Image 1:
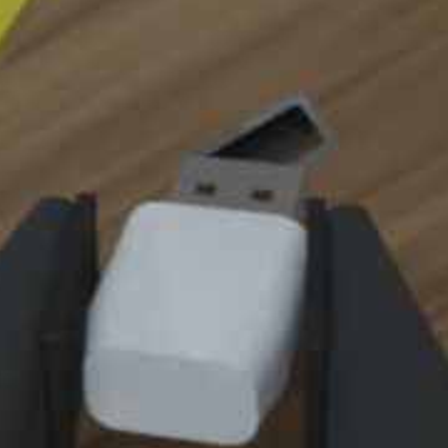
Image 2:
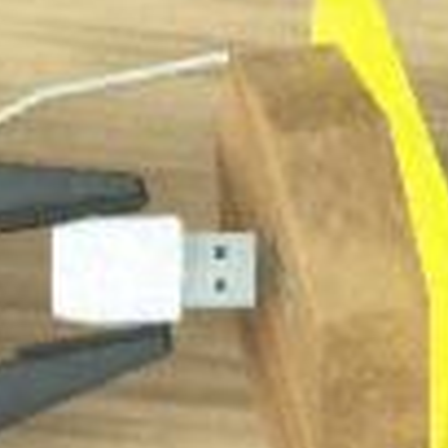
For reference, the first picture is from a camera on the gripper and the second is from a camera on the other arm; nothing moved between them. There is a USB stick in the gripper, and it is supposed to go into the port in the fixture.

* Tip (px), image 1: (246, 179)
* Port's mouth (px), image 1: (258, 154)
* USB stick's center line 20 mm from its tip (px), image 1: (202, 304)
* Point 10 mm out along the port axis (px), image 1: (255, 202)
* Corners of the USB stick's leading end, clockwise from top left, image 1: (184, 153), (307, 165), (307, 205), (186, 192)
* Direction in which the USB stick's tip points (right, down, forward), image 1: [0.26, -0.42, 0.87]
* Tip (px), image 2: (255, 269)
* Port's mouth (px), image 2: (281, 272)
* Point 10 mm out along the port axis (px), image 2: (220, 282)
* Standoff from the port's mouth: 4.0 mm
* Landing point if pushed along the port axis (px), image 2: (278, 265)
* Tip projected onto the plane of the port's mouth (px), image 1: (247, 160)
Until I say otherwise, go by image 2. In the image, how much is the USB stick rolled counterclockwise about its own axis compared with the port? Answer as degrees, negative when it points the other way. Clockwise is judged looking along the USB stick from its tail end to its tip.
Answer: -33.8
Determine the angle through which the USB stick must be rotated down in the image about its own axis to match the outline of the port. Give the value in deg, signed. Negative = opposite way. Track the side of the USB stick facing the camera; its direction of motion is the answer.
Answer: -33.8
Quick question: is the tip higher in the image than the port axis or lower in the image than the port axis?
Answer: Higher
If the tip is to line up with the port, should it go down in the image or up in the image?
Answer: Down
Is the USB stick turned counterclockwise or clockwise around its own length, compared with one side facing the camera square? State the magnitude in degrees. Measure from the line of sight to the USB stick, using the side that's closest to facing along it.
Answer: Unclear from this view: somewhere between 18.0° clockwise and 10.0° counterclockwise. I'd look again from closer, or from another side.
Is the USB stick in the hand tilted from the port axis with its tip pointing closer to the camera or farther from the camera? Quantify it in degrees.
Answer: 6.3° closer
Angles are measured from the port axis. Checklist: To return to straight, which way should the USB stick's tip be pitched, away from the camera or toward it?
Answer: The tip should be pitched 6.3° away from the camera.
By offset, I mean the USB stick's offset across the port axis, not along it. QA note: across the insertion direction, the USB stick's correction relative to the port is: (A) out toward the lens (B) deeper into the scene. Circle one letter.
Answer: A
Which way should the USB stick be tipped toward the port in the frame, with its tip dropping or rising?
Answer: rising
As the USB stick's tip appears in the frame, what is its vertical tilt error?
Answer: Tip tilted down
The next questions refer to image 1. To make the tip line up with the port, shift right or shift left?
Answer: Right
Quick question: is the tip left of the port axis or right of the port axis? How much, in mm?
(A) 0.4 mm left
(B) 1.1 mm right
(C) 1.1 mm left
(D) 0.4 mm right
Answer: C
